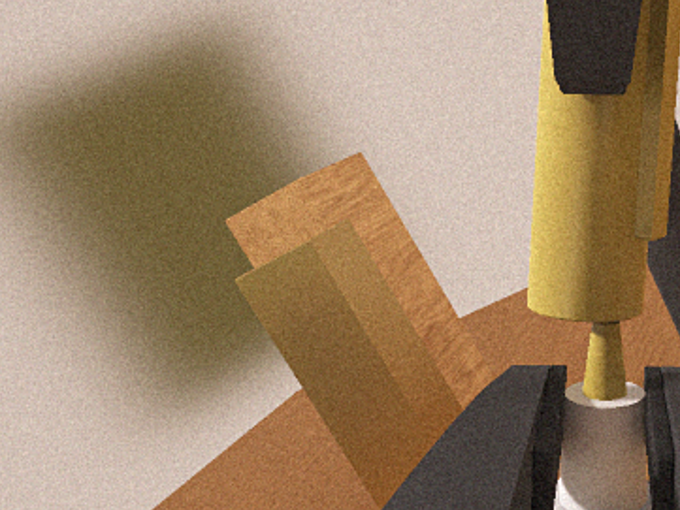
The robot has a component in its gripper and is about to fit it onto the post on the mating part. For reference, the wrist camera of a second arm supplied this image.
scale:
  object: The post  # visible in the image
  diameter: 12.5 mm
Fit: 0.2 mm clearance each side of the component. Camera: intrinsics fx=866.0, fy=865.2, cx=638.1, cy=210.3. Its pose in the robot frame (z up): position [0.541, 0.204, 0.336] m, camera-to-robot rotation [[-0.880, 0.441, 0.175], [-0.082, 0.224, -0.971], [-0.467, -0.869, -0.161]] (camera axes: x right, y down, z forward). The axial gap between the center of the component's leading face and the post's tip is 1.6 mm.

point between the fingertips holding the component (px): [593, 93]
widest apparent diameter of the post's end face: 27 px
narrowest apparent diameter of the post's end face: 7 px
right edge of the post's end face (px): [619, 321]
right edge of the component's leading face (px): [643, 311]
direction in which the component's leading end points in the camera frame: [-0.07, 0.99, 0.11]
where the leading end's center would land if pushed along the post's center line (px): [585, 319]
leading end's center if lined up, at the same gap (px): [606, 310]
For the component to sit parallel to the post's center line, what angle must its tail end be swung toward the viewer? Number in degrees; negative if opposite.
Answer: 1
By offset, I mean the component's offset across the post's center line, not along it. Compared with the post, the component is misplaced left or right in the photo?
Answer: Left
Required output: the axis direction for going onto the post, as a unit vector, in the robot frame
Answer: [0.48, 0.09, -0.87]
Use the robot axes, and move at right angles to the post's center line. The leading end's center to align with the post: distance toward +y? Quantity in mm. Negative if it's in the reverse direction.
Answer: 0.5
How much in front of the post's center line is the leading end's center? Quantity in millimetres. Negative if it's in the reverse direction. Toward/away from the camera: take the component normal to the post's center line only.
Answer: -0.9
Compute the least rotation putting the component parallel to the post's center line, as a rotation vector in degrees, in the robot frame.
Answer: [-2, 3, -1]
